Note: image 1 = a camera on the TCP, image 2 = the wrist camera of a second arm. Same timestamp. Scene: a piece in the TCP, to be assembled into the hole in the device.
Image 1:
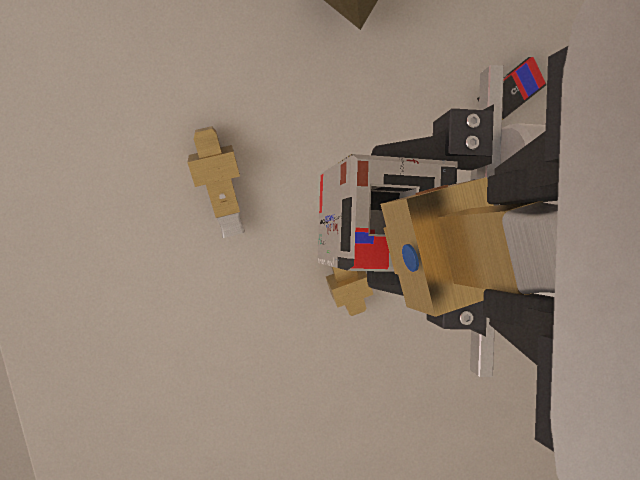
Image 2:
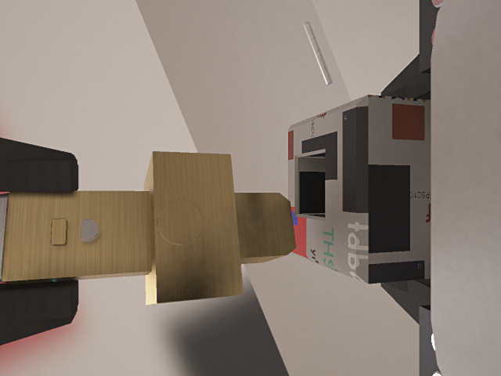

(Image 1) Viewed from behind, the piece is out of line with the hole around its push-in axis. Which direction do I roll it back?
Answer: Clockwise
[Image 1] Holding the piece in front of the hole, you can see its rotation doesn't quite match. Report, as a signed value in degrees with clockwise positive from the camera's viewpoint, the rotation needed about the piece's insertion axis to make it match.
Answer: +17 degrees
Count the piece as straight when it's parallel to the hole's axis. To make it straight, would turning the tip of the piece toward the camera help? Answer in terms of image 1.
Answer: No
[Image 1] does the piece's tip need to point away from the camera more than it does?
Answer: yes
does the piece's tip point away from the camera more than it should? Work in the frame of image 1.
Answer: no
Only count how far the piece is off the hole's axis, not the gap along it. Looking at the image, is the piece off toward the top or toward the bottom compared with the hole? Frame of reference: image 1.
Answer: It's off toward the bottom of the image.
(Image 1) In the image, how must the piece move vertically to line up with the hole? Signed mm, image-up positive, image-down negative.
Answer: +11 mm
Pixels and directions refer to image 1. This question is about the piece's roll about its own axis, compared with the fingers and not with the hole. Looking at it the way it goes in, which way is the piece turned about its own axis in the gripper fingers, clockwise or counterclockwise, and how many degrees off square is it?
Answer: 17° counterclockwise
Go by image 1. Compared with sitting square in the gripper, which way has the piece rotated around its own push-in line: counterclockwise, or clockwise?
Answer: It has rotated counterclockwise, by 17 degrees.
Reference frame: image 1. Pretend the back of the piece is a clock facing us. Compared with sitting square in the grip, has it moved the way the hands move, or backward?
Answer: It has moved backward, 17°.
